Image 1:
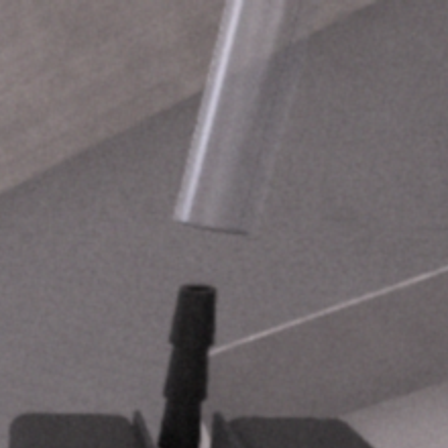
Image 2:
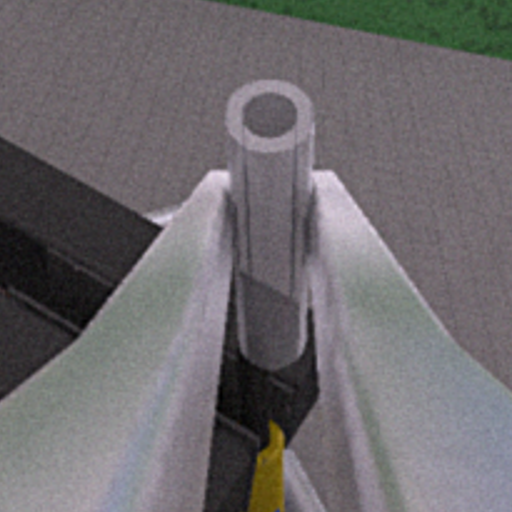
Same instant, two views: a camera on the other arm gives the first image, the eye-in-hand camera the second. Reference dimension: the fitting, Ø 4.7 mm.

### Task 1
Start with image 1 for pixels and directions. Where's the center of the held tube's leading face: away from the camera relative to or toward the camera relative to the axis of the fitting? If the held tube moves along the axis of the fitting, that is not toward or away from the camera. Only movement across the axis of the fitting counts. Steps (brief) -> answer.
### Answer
Image 1: leading end at [213, 227], fitting at [198, 288]
Image 2: leading end at [272, 338], fitting at [252, 341]
Let g be the gap along the axis, d the offset away from image 1's camera, and s the offset to the right in image 1
s ≈ 0.8 mm
In image 1 it looks 6.0 mm out along the axis: 0.97 g + 0.24 d = 6.0
In image 2 it looks 2.5 mm across the axis (right is positive): 0.73 d - 0.68 s = 2.5
Solving: g = 5.2 mm, d = 4.2 mm
So: away

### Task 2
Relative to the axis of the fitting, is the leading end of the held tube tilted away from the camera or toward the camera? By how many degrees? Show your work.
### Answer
If it were straight, the held tube would be seen about 79° from end-on
It's seen about 86° from end-on
Its back end leans 86 - 79 = 7° away from the camera, so its leading end points toward the camera
So: toward, 7°

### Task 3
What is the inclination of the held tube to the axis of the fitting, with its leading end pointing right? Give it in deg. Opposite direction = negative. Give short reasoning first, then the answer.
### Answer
Leading end at [213, 227]
10 mm back along its center line: [241, 122]
If it were straight, that would be at [227, 121]
The difference has a component of 14.3 px right
At about 10.76 px/mm, that's 14.3 / 10.76 = 1.3 mm
Its back end leans asin(1.3 / 10) = 7° that way, so its leading end points left
So: -7
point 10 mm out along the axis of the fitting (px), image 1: [210, 184]
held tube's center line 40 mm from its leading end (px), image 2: [270, 153]
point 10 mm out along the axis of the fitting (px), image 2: [250, 292]
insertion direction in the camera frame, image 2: [0.00, 0.75, 0.67]
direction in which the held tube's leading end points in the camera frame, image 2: [0.00, 0.62, 0.79]
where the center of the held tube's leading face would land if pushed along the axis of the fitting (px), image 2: [272, 363]
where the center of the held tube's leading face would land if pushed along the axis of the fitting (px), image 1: [207, 278]
